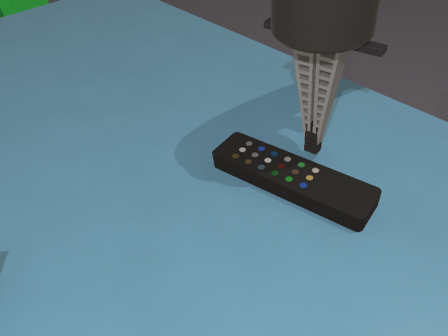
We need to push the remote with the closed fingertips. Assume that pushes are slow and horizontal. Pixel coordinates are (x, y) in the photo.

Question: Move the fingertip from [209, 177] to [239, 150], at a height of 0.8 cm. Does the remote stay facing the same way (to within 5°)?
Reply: No.
